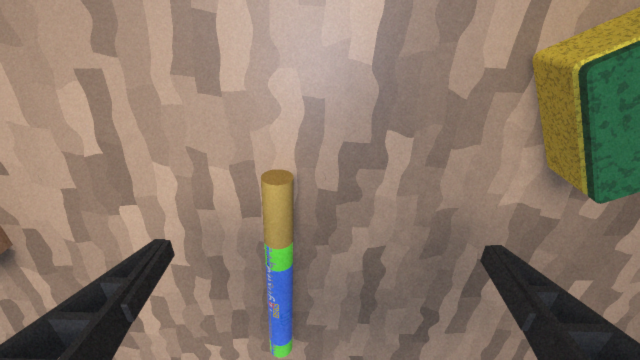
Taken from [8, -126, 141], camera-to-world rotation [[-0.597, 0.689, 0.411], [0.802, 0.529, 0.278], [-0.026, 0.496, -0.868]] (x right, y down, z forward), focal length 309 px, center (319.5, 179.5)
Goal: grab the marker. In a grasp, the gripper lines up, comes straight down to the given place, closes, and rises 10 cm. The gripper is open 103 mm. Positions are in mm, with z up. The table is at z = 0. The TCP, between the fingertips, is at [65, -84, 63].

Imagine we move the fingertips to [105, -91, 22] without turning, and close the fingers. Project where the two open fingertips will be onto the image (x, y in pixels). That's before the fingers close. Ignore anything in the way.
[164, 232] and [371, 236]

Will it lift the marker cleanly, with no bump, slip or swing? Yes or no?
No

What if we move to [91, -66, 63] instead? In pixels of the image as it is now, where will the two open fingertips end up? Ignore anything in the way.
[189, 308] and [458, 314]
